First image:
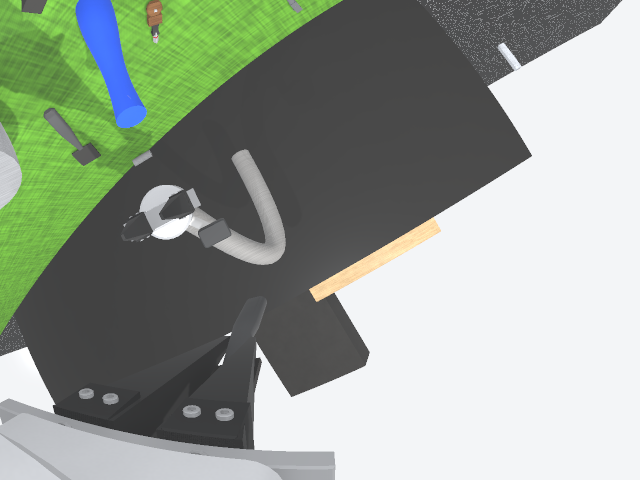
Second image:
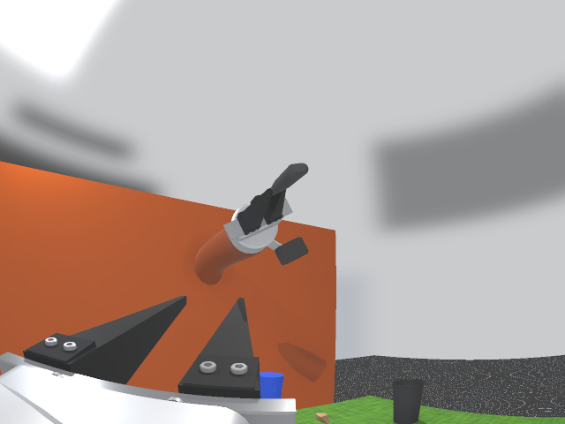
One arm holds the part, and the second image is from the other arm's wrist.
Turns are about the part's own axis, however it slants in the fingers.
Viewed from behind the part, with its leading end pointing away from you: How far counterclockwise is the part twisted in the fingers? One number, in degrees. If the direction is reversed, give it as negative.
13.8
